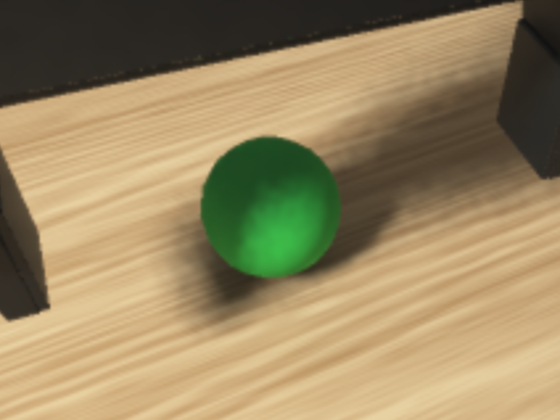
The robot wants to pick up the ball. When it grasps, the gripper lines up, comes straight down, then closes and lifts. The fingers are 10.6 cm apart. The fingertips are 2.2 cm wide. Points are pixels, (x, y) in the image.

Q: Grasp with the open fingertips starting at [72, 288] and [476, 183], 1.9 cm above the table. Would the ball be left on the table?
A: No.
